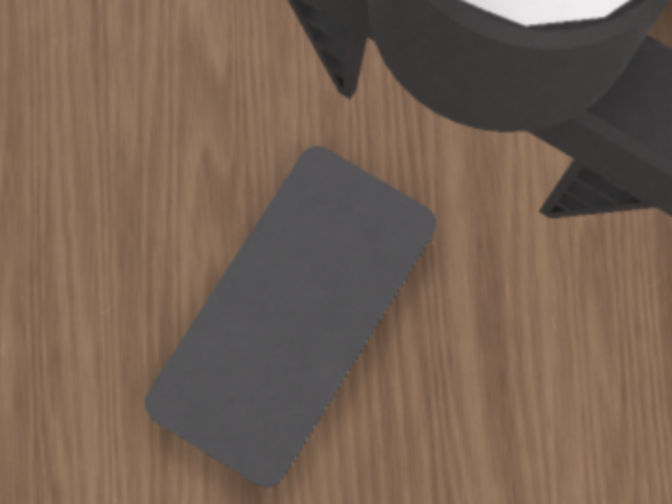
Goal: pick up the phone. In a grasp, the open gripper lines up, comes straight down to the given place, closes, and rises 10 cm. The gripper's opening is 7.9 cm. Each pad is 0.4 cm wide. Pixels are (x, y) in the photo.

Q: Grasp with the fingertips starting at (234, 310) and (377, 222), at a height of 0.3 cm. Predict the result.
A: A finger hits the phone on the way in.
